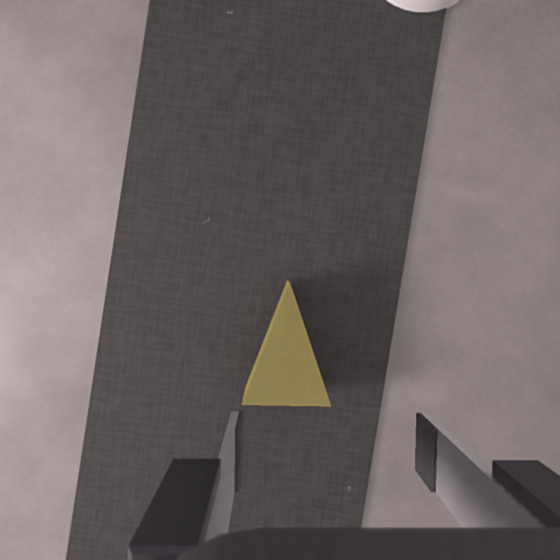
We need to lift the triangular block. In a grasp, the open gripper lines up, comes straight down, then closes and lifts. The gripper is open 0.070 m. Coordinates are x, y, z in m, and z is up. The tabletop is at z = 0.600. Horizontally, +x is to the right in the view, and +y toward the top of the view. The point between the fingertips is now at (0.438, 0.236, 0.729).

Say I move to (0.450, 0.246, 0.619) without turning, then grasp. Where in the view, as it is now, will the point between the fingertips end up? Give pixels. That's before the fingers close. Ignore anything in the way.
(322, 358)

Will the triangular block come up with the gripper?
No.

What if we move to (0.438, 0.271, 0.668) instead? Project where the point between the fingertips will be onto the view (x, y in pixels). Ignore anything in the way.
(313, 331)

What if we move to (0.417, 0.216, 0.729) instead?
(275, 491)

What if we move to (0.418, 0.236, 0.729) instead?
(279, 440)
